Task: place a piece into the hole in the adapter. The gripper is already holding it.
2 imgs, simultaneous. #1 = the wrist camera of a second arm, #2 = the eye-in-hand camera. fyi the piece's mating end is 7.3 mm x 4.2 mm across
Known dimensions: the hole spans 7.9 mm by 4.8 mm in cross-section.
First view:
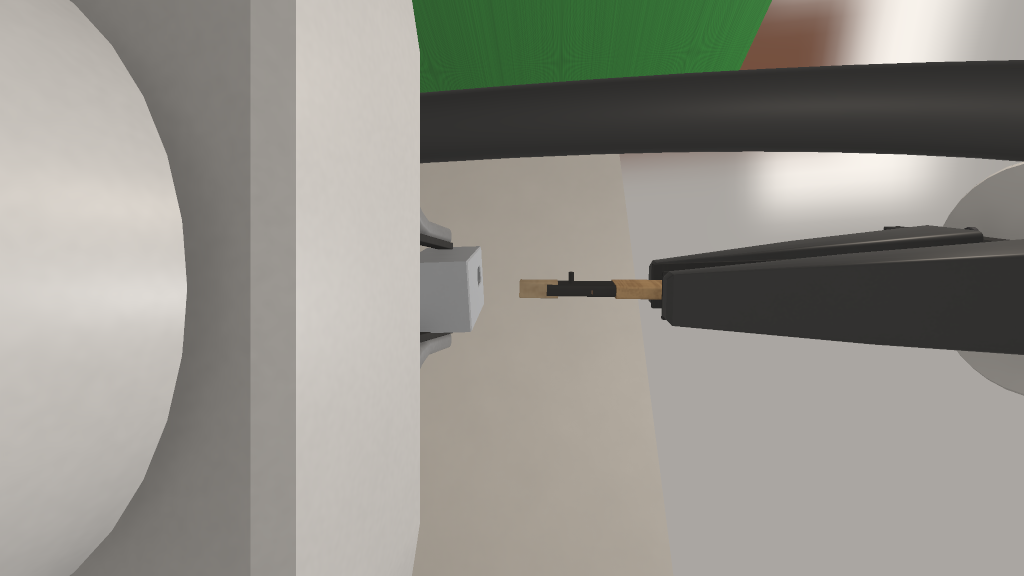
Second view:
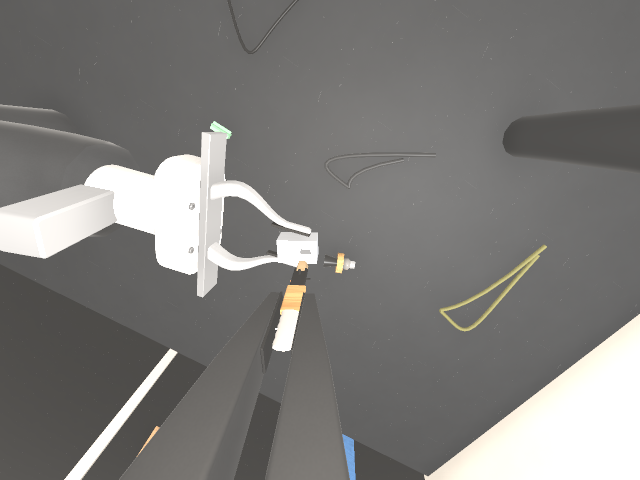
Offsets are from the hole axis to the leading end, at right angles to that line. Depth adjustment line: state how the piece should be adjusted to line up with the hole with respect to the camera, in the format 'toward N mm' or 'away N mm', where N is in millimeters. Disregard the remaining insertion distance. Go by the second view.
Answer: toward 3.7 mm
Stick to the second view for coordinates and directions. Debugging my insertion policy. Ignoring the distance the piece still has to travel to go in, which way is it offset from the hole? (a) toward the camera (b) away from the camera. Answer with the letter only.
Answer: b
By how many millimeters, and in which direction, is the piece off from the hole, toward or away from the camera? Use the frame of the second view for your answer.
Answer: 3.7 mm away from the camera
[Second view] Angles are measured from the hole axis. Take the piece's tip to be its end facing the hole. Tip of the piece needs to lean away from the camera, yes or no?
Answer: Yes
